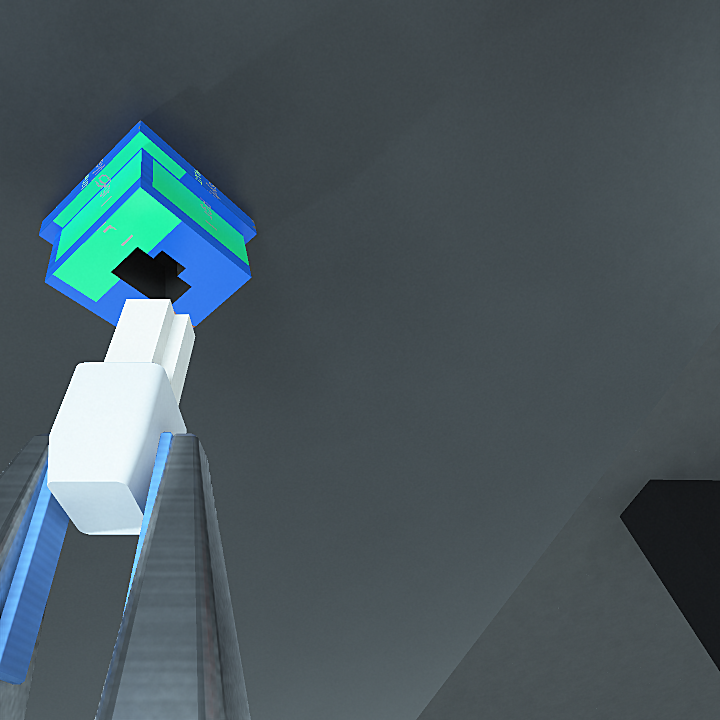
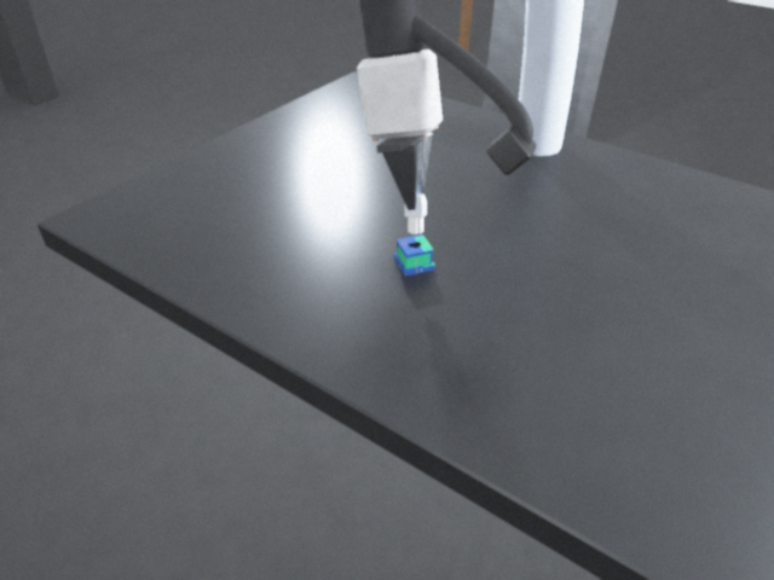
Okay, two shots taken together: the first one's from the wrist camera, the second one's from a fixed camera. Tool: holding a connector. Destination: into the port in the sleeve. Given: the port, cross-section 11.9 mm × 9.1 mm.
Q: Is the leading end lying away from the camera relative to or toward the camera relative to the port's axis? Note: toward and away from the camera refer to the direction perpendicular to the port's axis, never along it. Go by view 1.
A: Toward
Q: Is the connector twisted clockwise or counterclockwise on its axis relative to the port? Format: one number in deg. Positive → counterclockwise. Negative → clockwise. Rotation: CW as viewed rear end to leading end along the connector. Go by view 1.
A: -37
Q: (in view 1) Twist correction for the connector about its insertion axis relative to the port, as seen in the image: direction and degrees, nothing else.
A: counterclockwise 37°
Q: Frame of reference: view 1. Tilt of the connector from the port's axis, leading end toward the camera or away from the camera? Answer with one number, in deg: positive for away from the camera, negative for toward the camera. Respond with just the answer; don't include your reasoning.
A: -10
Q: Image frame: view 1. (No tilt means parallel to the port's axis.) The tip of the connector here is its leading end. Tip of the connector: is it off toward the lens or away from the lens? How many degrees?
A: Toward the lens, 10°
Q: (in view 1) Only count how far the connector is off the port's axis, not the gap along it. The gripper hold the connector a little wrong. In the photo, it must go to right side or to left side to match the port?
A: Left side
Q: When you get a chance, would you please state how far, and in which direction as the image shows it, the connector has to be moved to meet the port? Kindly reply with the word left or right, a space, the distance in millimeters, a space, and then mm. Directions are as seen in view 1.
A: left 0.9 mm
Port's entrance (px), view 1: (152, 279)
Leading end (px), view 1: (157, 324)
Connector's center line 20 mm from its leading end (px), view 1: (127, 426)
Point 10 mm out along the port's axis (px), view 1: (152, 312)
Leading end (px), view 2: (415, 232)
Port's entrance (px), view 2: (414, 244)
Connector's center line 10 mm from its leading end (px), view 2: (415, 221)
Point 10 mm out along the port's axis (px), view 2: (415, 235)
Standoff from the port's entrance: 14.1 mm
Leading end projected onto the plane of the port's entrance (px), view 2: (415, 245)
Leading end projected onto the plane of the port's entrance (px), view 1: (157, 276)
